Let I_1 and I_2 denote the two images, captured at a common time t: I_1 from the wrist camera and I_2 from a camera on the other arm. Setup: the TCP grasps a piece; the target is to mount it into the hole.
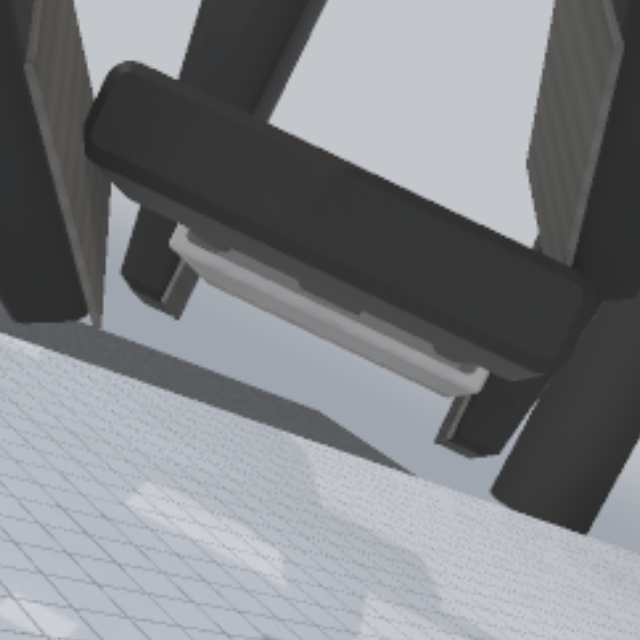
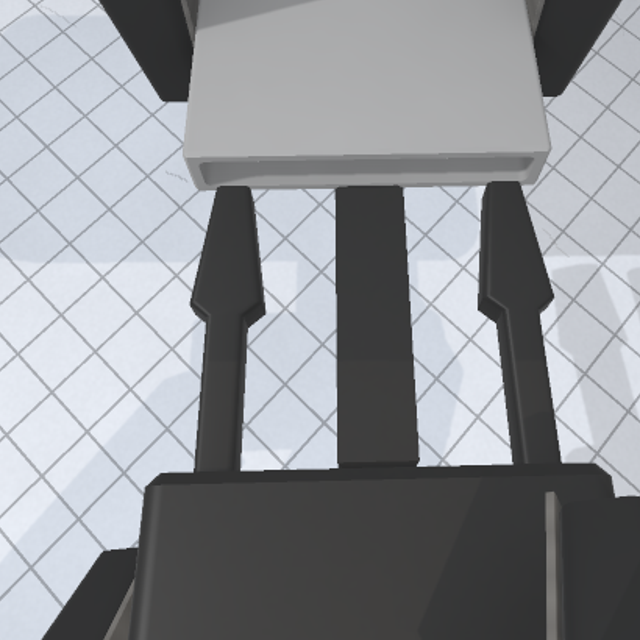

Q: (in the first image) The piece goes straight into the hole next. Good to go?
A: Yes. It's lined up and straight, so guide it straight in.
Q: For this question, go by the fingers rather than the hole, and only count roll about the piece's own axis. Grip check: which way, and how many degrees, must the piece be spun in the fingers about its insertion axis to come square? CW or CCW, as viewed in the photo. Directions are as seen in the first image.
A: CCW 28°
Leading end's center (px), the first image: [339, 282]
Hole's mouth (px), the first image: [338, 286]
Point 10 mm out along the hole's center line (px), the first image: [338, 275]
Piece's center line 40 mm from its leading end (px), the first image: [337, 220]
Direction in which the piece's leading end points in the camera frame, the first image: [0.02, -0.01, 1.00]
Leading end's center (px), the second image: [368, 194]
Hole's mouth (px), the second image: [367, 171]
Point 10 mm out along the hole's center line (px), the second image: [370, 264]
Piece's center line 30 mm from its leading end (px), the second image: [379, 532]
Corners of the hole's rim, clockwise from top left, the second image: [197, 162], [537, 156], [526, 181], [206, 186]
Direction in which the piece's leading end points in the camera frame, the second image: [-0.02, -0.87, 0.49]
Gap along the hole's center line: 3 mm
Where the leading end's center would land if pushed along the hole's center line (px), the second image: [367, 171]
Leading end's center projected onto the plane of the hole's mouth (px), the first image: [339, 285]
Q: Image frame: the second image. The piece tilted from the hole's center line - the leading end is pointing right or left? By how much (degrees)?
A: 0°
